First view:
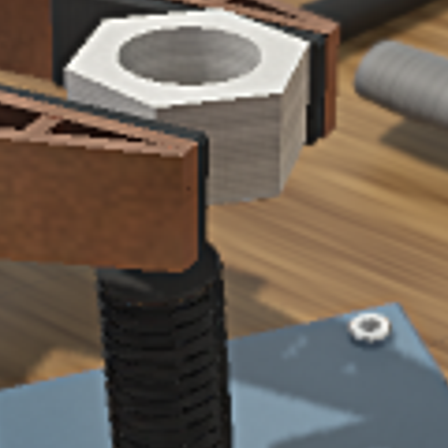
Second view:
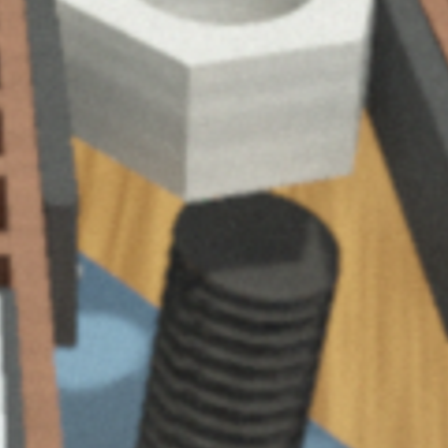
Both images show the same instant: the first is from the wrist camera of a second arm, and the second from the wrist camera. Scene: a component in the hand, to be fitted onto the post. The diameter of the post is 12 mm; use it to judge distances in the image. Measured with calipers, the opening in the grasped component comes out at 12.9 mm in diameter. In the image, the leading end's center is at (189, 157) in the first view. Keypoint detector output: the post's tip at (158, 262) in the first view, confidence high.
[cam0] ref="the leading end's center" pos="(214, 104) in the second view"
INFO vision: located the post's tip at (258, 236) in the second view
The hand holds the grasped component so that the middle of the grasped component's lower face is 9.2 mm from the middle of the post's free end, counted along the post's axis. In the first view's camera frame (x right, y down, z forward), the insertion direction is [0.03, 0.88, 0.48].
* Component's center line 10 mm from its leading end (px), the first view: (189, 57)
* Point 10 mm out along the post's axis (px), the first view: (150, 169)
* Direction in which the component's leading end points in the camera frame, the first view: [-0.03, 0.92, 0.40]
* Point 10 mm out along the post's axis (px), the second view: (281, 113)
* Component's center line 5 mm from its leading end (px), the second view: (216, 40)
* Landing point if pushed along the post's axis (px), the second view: (194, 216)
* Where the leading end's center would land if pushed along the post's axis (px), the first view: (195, 241)
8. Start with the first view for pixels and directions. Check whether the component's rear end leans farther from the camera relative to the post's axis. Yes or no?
Yes
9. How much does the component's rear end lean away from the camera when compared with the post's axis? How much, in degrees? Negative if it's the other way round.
+5
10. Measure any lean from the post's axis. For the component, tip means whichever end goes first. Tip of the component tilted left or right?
Left
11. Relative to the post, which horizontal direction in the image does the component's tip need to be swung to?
Right
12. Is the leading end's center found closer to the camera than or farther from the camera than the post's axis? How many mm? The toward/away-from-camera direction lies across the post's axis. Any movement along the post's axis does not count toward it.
3 mm farther
